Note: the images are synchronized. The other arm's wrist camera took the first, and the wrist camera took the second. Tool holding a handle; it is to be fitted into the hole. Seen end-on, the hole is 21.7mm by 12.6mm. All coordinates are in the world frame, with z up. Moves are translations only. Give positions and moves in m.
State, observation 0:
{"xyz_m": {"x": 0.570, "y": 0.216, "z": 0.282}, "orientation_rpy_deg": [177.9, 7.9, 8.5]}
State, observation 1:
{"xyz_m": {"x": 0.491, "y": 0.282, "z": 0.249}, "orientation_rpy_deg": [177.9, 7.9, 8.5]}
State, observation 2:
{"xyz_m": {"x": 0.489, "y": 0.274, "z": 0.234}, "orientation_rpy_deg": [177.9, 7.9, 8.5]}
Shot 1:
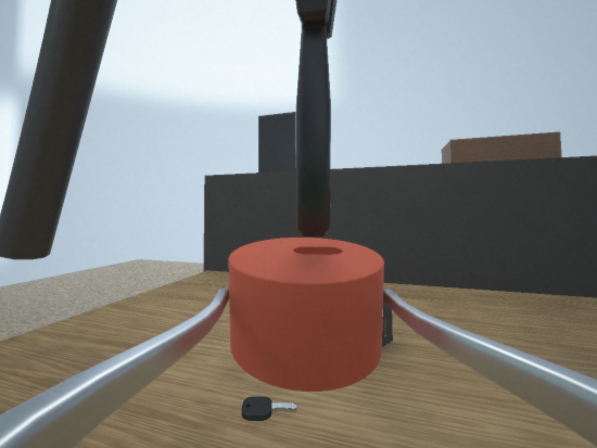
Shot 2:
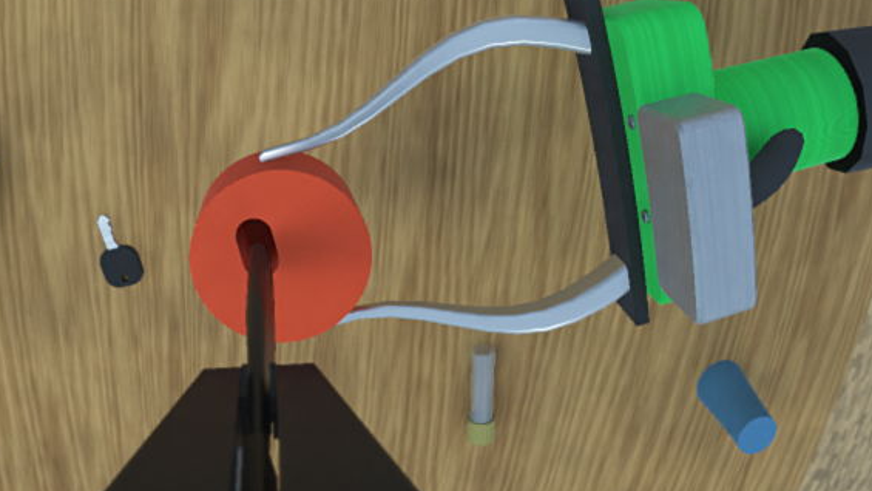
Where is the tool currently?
{"x": 0.489, "y": 0.274, "z": 0.234}

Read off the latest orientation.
[177.9, 7.9, 8.5]

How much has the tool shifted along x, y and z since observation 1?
{"x": -0.002, "y": -0.008, "z": -0.015}
